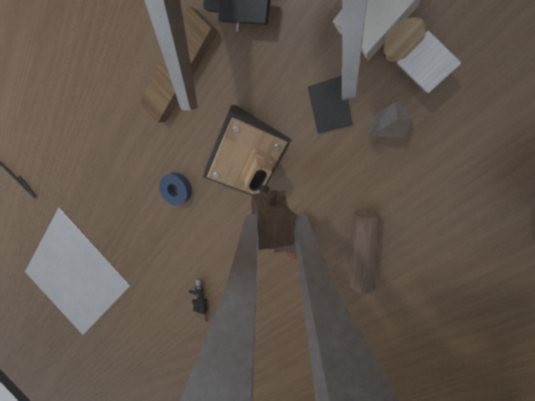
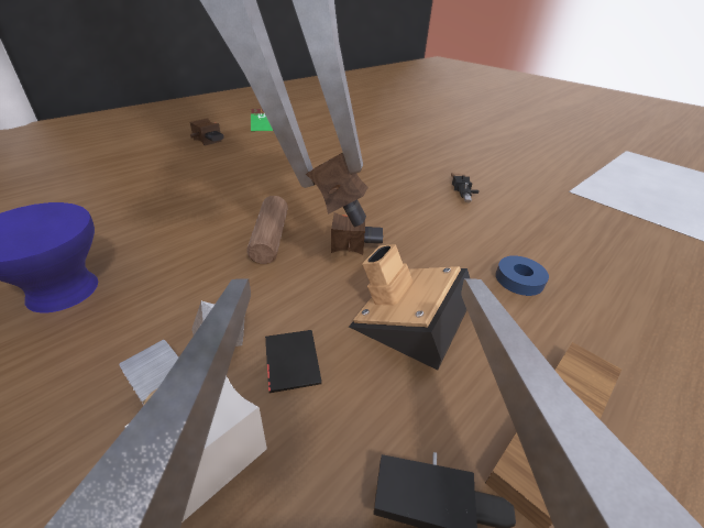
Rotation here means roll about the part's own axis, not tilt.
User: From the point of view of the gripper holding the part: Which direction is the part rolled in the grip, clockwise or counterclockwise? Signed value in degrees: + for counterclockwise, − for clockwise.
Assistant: 0
